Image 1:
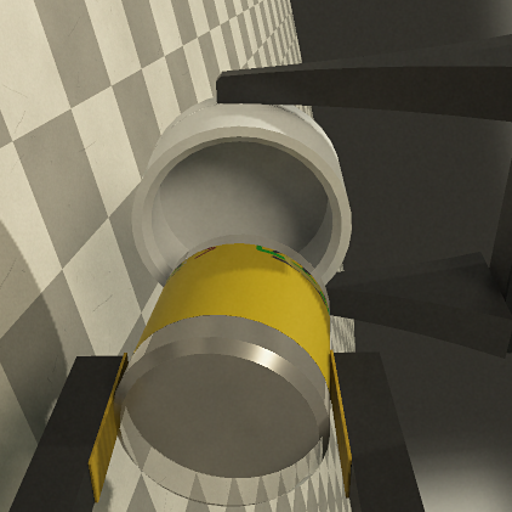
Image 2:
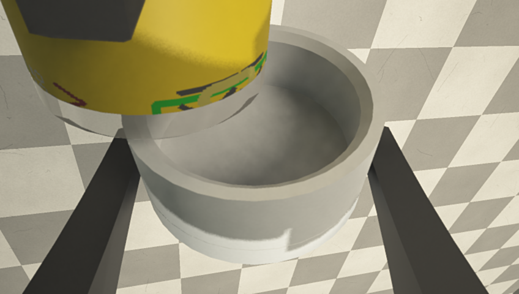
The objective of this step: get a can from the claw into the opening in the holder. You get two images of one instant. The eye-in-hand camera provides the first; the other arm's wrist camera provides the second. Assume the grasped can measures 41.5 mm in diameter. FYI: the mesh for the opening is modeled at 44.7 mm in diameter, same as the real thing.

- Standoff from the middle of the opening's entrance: 5 mm
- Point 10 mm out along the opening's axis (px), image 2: [253, 50]
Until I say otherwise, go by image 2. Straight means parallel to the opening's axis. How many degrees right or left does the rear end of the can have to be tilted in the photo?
5° left.
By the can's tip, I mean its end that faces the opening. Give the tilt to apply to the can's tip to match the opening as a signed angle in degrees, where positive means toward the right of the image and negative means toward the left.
+5°
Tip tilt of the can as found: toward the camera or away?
As found, the tip is tilted 4° toward the camera.
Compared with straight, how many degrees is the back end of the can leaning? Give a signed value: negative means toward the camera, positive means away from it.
+4°
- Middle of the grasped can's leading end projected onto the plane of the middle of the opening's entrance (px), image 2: [162, 95]
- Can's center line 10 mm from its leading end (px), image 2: [151, 26]
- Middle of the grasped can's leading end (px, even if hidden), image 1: [247, 304]
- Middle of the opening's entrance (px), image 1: [241, 230]
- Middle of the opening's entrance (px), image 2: [253, 91]
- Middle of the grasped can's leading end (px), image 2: [157, 74]
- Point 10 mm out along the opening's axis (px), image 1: [240, 252]
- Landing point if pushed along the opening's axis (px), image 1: [247, 292]
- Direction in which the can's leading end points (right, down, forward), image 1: [0.08, -0.43, 0.90]
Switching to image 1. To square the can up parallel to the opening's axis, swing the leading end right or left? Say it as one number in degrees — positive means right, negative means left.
-5
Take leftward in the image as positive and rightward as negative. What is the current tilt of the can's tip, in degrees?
-5°
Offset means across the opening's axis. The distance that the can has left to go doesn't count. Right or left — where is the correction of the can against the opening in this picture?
Left
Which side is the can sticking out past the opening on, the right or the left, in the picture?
right
